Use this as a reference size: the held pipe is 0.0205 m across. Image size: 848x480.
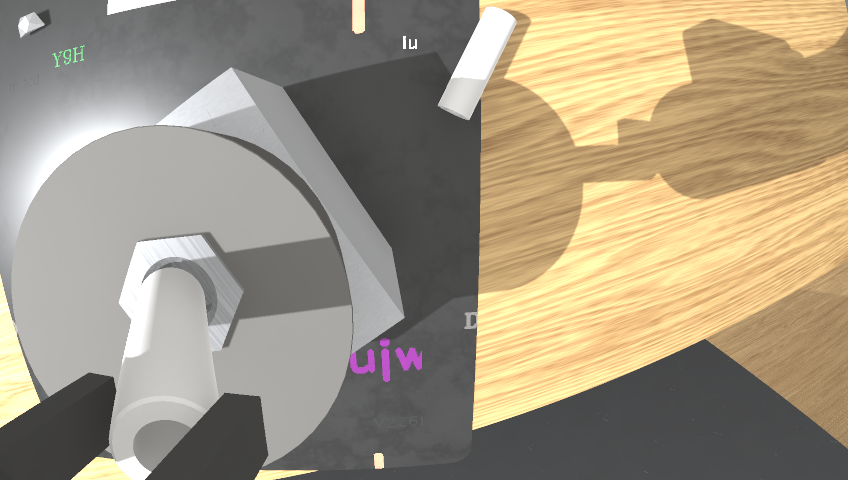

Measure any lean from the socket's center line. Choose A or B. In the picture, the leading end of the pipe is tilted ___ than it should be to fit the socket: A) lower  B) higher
B
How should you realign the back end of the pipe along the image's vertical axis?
Tilt it up
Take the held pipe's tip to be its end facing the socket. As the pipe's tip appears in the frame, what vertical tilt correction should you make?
Tip tilted down
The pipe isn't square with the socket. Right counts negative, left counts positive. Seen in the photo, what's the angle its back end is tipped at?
-15°
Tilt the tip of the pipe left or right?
Right
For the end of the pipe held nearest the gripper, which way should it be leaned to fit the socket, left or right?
left
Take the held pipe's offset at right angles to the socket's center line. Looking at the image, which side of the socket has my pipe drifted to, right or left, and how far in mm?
Left, 1.2 mm
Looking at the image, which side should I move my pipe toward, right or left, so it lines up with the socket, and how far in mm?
Right, 1.2 mm
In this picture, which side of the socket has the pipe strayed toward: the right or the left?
It has strayed toward the left.
